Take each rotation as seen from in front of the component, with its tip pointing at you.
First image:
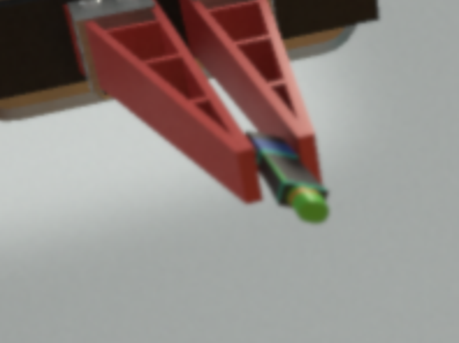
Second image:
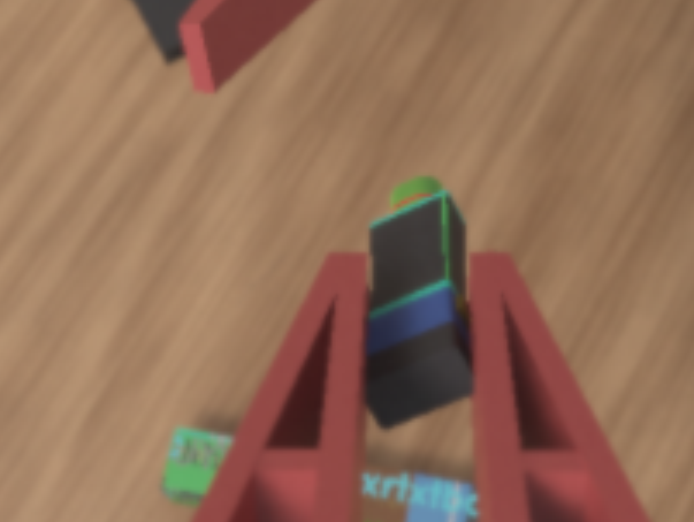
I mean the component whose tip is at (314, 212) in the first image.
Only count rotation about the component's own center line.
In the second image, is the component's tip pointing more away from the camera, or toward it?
Away
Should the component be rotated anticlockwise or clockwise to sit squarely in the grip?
Anticlockwise
